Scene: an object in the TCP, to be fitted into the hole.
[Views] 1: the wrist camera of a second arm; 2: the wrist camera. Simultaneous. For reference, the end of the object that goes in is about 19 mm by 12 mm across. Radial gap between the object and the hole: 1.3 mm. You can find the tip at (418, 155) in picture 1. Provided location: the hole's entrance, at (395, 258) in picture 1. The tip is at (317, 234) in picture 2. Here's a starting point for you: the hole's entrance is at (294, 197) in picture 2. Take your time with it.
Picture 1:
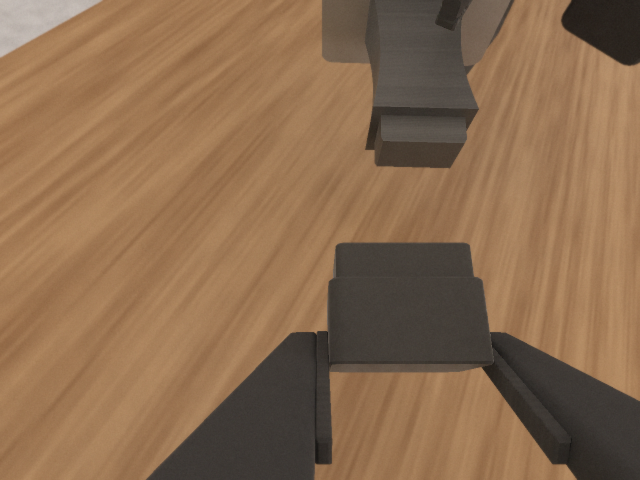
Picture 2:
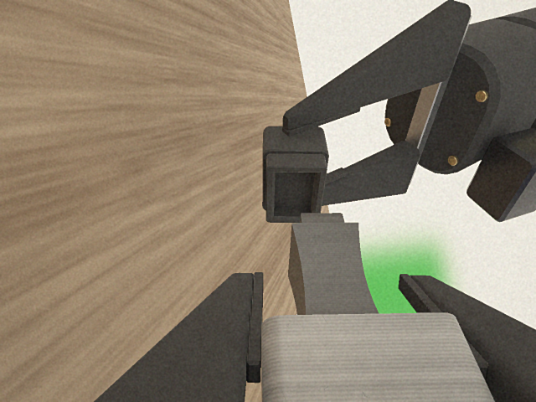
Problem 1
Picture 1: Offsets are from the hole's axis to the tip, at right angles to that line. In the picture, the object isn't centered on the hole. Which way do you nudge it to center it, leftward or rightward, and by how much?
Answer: Leftward, 7.0 mm
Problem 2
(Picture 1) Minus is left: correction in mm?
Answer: -7.0 mm
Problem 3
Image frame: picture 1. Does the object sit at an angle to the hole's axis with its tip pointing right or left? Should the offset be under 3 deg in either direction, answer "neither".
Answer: neither
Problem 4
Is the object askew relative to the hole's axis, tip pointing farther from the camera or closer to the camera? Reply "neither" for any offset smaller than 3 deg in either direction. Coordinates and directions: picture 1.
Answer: neither
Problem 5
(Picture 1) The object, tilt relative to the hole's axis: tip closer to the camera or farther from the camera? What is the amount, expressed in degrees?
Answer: farther, 1 deg
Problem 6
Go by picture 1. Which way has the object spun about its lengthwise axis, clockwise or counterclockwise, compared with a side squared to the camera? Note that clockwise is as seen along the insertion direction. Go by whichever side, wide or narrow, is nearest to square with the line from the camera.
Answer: counterclockwise
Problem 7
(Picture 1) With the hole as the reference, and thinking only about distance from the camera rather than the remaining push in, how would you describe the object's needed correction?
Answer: Further from the camera
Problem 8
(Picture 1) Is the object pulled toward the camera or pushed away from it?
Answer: pulled
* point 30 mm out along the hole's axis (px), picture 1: (388, 144)
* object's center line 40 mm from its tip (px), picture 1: (411, 21)
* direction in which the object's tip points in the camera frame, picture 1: [-0.03, 0.95, -0.33]
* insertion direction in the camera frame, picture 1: [0.00, 0.94, -0.35]
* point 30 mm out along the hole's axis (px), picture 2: (299, 263)
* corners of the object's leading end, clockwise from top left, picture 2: (301, 213), (340, 212), (332, 253), (297, 254)
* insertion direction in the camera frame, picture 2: [0.01, -0.68, 0.73]
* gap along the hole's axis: 23.4 mm
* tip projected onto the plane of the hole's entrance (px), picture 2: (311, 185)
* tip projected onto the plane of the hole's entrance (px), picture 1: (427, 249)
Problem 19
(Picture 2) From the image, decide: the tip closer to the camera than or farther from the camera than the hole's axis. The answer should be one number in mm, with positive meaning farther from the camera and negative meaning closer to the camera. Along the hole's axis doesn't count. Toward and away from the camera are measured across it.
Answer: -5.0
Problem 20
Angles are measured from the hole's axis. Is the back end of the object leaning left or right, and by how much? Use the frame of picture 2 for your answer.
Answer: Right, 2°
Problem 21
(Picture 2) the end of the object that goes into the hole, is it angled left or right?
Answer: left
